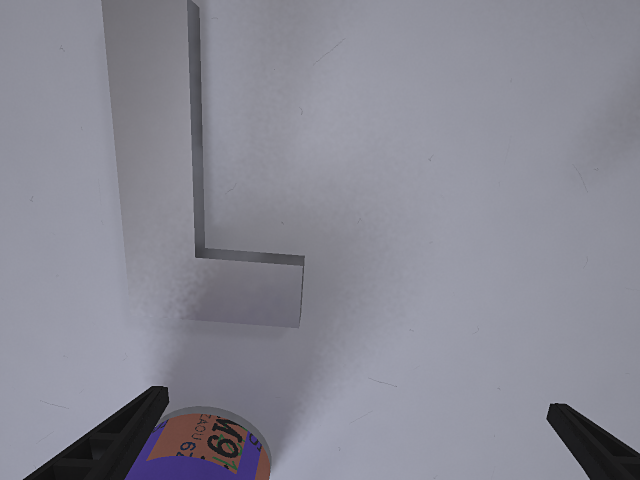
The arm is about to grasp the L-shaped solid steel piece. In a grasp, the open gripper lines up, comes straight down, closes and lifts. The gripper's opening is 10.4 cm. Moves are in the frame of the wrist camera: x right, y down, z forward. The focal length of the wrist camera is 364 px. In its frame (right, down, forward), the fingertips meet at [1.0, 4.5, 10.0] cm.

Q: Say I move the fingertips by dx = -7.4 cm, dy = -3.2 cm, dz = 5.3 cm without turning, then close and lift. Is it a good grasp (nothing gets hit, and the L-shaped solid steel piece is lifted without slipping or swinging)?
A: No

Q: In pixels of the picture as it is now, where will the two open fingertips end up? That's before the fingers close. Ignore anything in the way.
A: [45, 266] and [291, 275]
